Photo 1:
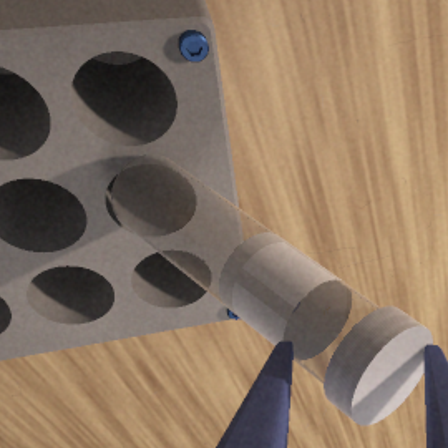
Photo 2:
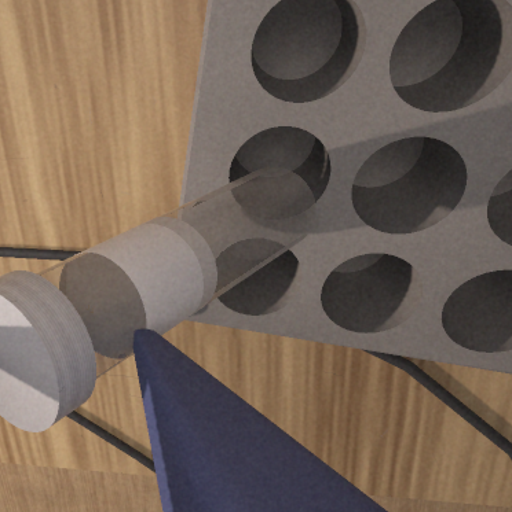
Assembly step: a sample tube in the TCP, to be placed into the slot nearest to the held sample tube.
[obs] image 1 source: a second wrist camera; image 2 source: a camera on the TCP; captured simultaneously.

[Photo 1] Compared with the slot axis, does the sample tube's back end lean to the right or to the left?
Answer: Right
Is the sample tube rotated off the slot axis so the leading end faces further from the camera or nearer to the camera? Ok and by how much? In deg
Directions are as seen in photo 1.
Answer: Further, 5°
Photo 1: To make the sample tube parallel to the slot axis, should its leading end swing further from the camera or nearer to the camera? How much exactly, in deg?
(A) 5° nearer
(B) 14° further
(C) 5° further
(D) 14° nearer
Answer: A
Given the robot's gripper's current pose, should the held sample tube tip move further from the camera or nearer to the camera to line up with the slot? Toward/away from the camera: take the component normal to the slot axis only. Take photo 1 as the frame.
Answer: Further
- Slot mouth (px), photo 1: (152, 202)
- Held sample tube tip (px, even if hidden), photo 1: (145, 191)
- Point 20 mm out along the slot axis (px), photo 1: (161, 250)
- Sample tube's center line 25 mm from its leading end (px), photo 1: (205, 235)
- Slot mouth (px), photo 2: (278, 174)
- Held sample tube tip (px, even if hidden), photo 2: (275, 207)
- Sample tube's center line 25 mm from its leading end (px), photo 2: (222, 237)
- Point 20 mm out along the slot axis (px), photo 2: (281, 199)
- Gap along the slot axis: 4.6 mm
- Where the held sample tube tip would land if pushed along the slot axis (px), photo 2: (275, 201)
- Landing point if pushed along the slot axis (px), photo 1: (143, 180)
